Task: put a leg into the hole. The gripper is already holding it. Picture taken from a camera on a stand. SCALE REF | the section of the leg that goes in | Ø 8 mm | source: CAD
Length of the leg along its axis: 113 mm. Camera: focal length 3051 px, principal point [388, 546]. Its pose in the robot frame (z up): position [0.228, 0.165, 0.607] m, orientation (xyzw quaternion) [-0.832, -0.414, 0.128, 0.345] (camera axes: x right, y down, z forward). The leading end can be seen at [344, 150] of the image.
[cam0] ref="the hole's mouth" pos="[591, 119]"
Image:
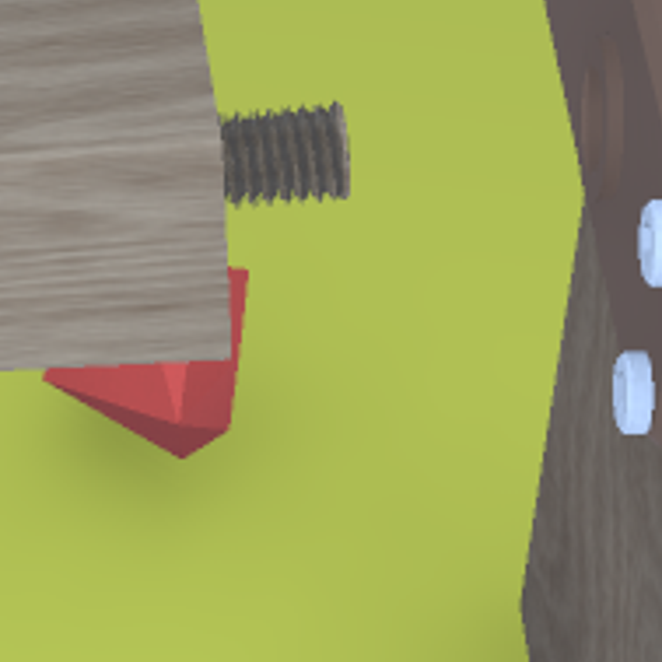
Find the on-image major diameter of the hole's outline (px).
106 px
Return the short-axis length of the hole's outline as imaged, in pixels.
20 px
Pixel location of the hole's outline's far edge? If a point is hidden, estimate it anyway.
[582, 119]
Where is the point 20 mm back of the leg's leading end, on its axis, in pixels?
[91, 173]
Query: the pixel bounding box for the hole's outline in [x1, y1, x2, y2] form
[582, 65, 601, 172]
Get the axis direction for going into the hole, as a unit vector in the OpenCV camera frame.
[0.99, -0.02, 0.12]
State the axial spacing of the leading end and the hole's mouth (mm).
20.4 mm
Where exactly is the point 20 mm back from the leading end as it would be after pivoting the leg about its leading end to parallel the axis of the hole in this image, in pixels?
[90, 152]
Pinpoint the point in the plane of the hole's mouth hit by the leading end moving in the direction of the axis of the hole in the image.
[598, 149]
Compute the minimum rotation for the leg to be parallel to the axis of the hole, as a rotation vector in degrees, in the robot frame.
[-3, 2, -3]
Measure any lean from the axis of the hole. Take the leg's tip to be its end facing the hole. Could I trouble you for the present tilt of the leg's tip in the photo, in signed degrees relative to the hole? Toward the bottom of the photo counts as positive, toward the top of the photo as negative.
-5°
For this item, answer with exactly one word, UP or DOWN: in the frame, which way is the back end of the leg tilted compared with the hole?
DOWN
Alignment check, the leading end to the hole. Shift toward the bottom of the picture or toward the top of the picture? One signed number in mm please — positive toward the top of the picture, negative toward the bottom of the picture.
2.4
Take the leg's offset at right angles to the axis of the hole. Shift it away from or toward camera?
Away
